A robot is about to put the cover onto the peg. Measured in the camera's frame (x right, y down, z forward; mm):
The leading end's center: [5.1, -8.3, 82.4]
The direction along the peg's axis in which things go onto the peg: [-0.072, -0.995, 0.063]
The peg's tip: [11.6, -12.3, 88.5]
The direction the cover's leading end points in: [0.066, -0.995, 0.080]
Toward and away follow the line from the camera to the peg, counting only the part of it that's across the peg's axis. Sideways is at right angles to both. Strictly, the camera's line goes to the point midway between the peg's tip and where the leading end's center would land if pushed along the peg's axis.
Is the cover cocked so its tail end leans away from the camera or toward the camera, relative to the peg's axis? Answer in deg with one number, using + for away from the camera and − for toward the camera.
-2
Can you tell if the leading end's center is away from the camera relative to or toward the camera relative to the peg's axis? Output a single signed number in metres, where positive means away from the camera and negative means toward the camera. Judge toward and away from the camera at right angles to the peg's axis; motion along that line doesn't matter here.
-0.0066
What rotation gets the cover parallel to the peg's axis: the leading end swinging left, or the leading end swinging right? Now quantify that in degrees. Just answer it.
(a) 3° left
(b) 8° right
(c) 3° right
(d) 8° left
d
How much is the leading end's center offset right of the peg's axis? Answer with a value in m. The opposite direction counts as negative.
-0.0060
